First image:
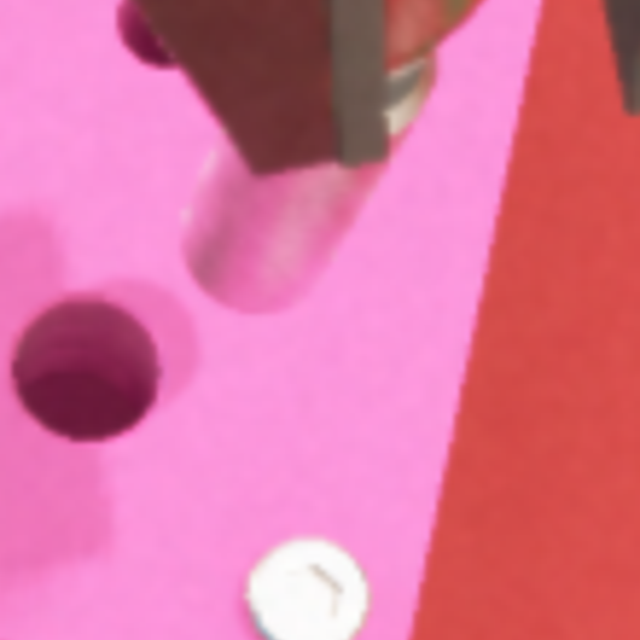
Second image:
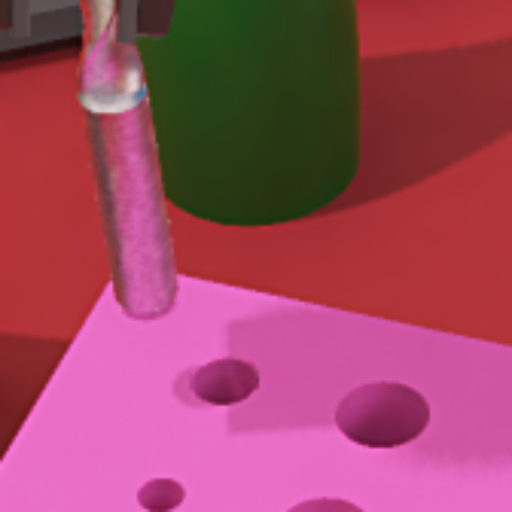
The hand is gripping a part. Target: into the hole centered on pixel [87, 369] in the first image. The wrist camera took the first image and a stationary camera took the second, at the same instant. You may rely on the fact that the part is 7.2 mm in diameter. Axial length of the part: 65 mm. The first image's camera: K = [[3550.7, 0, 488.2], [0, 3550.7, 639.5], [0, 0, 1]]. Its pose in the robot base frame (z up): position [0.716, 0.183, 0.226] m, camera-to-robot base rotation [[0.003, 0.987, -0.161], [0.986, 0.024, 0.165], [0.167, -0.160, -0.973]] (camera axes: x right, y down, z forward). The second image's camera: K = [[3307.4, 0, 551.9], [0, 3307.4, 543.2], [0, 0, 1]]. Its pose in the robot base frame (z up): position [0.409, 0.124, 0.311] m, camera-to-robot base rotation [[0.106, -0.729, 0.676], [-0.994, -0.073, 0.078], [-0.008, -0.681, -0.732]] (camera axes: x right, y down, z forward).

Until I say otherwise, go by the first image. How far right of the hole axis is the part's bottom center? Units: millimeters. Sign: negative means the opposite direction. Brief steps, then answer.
Bottom at [254, 245], hole at [87, 369]
Gap along the axis ≈ 14.9 mm
Pushed straight in, it lands at [224, 323]
Its miss has a component of 135.8 px right
Scale that way ≈ 19.56 px/mm
Offset = 135.8 / 19.56 = 6.9 mm
So: 6.9
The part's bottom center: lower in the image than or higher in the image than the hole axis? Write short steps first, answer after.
Bottom at [254, 245], hole at [87, 369]
Gap along the axis ≈ 14.9 mm
Pushed straight in, it lands at [224, 323]
Its miss has a component of 51.5 px up in the image
Scale that way ≈ 19.0 px/mm
Offset = 51.5 / 19.0 = 2.7 mm
So: higher
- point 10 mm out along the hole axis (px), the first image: [99, 320]
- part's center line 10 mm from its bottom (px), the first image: [283, 185]
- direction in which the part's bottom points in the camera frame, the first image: [-0.20, 0.16, 0.97]
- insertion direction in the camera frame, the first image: [-0.17, 0.16, 0.97]
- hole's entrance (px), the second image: [224, 379]
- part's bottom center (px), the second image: [147, 294]
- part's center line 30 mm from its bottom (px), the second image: [110, 80]
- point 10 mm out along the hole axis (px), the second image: [217, 315]
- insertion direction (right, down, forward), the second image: [0.01, 0.68, 0.73]
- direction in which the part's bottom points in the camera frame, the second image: [0.04, 0.68, 0.73]
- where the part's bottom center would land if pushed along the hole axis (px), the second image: [160, 391]
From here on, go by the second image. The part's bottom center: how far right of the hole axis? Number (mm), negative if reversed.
-7.4
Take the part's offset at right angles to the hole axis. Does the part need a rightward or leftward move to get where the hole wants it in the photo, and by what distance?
Rightward, 7.4 mm
